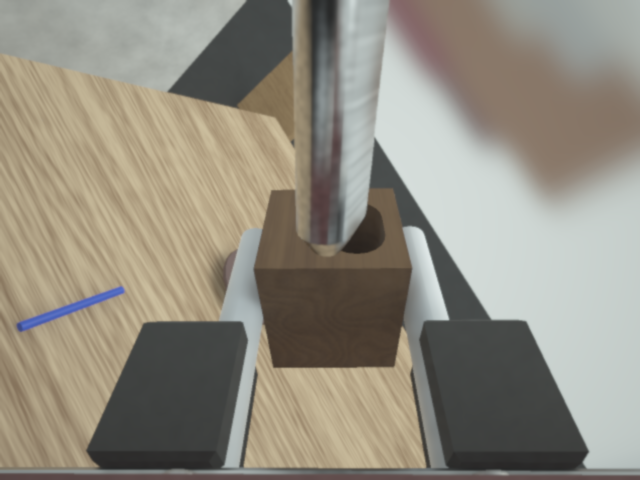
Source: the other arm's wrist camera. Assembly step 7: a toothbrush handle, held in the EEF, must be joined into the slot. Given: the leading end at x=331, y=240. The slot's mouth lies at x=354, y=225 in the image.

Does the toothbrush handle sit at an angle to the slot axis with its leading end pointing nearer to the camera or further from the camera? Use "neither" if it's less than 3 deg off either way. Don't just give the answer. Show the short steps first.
Leading end at x=331, y=240
20 mm back along its center line: x=337, y=110
If it were straight, that would be at x=329, y=114
The difference has a component of 4.7 px further from the camera
At about 3.17 px/mm, that's 4.7 / 3.17 = 1.5 mm
Its tail end leans asin(1.5 / 20) = 4° that way, so its leading end points nearer to the camera
Final answer: Nearer
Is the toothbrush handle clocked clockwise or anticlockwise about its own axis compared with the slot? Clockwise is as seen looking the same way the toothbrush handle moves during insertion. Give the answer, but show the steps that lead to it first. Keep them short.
Across its leading end, its midline runs from x=318, y=236 to x=344, y=245
Matched to the slot, that would run from x=316, y=240 to x=346, y=241
So it's rolled about 27° clockwise
Final answer: Clockwise
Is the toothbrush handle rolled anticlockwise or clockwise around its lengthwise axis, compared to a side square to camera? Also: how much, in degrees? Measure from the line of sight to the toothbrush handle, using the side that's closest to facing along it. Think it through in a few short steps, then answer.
Across its leading end, its midline runs from x=318, y=236 to x=344, y=245
Square to the camera, that would run from x=316, y=240 to x=346, y=241
So it's rolled about 25° clockwise
Final answer: 25 deg clockwise
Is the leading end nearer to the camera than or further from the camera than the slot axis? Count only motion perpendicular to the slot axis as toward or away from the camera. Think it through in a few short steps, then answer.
Leading end at x=331, y=240, slot at x=354, y=225
Gap along the axis ≈ 14.3 mm
Pushed straight in, it lands at x=332, y=301
Its miss has a component of 75.4 px nearer to the camera
Scale that way ≈ 3.46 px/mm
Offset = 75.4 / 3.46 = 21.8 mm
Final answer: Nearer
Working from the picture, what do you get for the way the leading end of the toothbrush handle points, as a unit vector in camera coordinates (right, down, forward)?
[-0.03, 0.82, 0.56]
